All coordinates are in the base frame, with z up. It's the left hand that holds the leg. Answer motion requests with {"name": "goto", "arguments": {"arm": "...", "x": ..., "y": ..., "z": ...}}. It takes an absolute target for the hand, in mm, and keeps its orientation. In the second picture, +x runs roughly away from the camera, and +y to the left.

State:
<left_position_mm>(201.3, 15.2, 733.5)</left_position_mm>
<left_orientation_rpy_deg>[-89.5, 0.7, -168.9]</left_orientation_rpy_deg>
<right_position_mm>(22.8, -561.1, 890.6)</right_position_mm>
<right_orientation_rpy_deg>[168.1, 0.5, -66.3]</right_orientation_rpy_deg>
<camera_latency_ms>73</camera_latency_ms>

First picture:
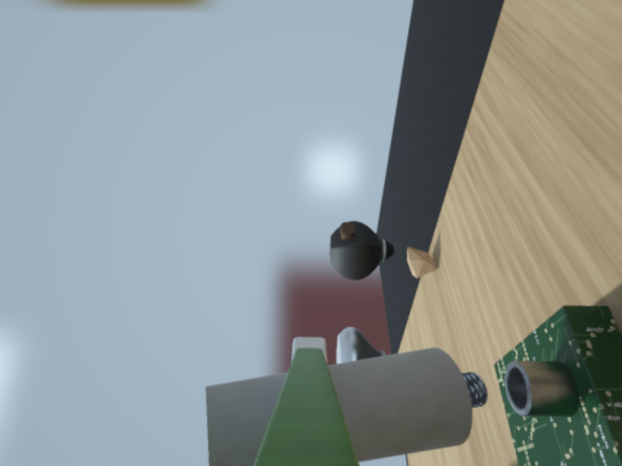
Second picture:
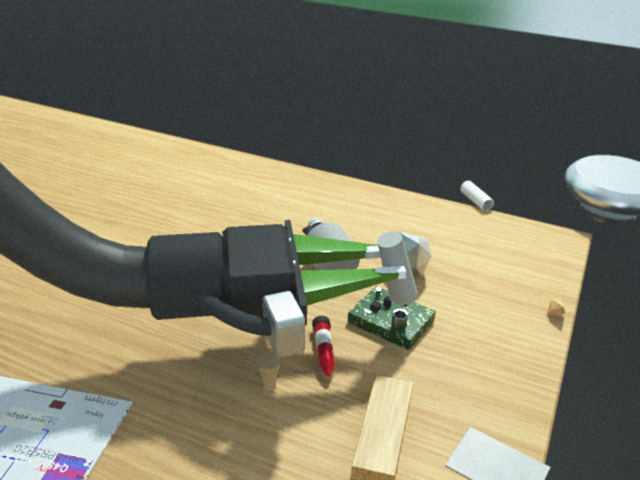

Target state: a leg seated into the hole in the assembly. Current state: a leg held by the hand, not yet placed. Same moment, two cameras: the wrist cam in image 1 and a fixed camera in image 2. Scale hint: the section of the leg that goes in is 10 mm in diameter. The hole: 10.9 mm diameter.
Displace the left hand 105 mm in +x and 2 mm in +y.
{"name": "goto", "arguments": {"arm": "left", "x": 306.3, "y": 17.2, "z": 733.5}}
